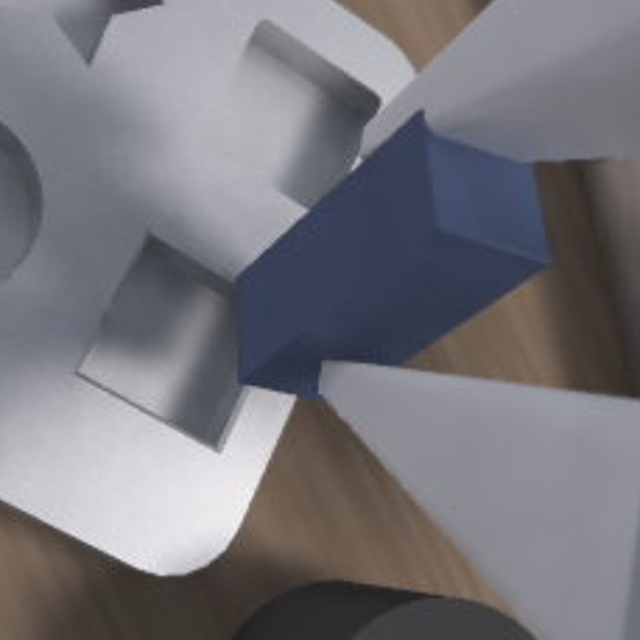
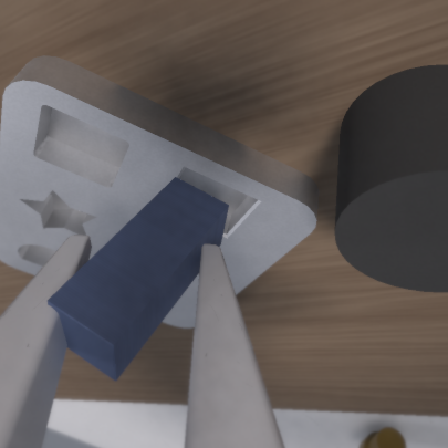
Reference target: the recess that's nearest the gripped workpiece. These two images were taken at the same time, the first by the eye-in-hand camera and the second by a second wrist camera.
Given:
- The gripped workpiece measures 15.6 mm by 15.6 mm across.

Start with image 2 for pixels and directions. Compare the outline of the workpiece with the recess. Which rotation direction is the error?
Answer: Counterclockwise

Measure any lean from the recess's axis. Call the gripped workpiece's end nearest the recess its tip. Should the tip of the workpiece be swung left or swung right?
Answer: It should be swung left.

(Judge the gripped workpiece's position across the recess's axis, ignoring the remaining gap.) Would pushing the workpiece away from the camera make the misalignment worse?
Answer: No

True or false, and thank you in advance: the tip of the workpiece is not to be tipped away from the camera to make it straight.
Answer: True

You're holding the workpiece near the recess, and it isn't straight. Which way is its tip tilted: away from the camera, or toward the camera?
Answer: away

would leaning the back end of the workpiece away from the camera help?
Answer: yes
